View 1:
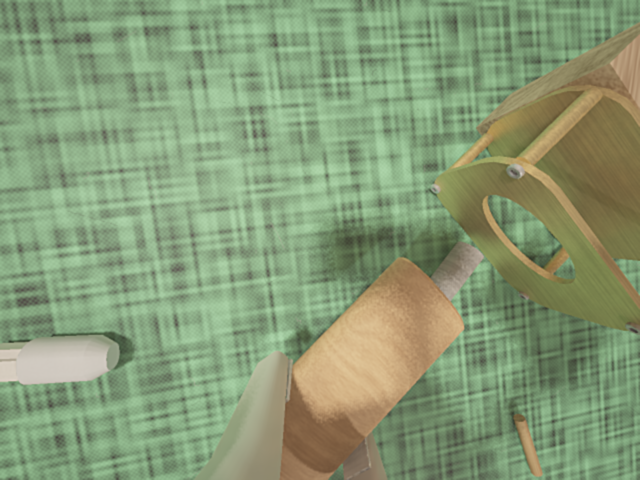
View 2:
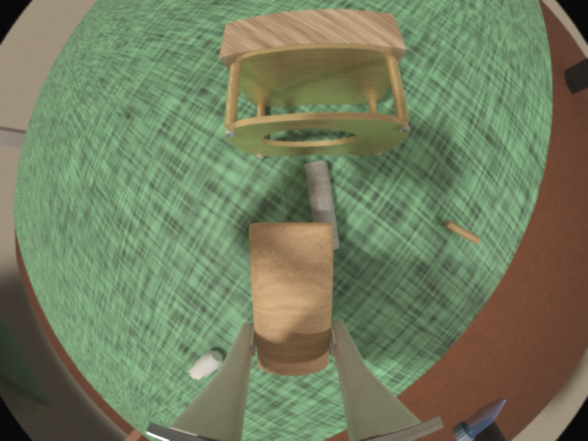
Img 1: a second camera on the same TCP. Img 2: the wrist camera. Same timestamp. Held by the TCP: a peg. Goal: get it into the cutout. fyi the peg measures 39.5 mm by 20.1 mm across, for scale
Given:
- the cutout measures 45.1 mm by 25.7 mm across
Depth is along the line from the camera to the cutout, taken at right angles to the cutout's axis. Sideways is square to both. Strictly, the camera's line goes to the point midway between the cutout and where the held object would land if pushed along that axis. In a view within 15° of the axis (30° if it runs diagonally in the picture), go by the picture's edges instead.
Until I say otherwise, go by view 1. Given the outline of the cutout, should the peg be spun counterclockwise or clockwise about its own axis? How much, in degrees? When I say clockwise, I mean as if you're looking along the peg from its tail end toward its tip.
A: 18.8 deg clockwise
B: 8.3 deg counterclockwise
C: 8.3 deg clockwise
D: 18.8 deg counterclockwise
B

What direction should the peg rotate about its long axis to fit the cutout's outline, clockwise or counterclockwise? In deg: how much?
Counterclockwise, 8.3 deg

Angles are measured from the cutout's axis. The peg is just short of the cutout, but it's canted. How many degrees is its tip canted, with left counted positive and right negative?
+1.7°

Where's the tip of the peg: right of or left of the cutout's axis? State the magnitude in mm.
Left, 10.1 mm

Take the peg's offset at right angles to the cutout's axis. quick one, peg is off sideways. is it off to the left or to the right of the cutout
to the left

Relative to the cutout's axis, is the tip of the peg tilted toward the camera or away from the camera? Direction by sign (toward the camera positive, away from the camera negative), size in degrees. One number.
-2.1
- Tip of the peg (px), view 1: (432, 292)
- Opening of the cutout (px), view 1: (526, 240)
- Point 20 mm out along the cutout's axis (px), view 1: (489, 278)
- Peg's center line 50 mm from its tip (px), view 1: (337, 393)
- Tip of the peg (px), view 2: (291, 222)
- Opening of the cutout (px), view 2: (308, 138)
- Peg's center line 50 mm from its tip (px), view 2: (292, 321)
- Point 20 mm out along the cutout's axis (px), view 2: (309, 182)
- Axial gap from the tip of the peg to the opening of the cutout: 38.1 mm
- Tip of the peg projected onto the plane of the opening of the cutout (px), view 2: (290, 142)
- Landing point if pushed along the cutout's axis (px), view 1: (502, 222)

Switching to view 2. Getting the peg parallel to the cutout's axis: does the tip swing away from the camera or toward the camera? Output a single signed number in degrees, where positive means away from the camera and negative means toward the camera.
-2.7

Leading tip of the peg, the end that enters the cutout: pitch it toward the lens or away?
Toward the lens
